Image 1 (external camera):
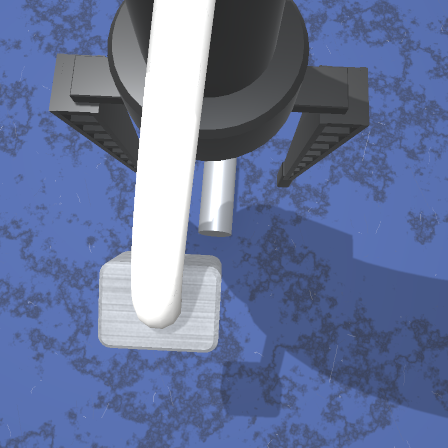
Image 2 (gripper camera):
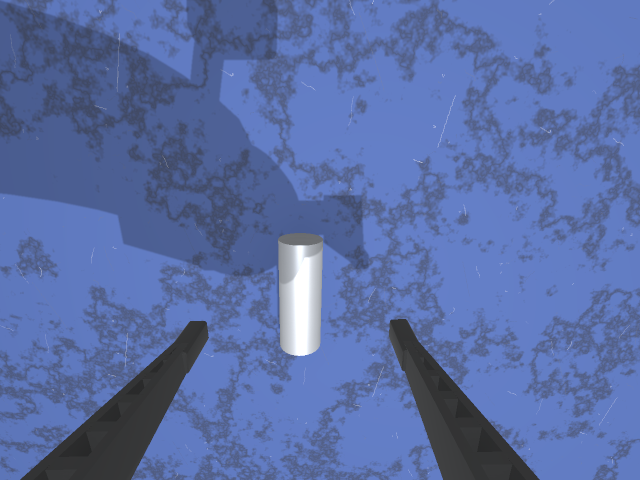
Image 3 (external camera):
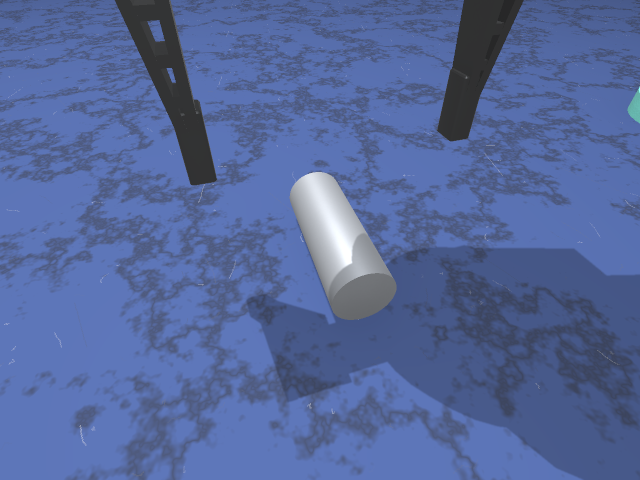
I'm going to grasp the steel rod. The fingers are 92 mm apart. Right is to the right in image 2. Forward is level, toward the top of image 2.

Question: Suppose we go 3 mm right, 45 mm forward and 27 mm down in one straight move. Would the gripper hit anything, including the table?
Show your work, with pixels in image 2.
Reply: Path of the gripper's tip: (298, 329) to (305, 230)
Height above the table: 61 mm to 34 mm
Nothing is in the way.
Answer: No.
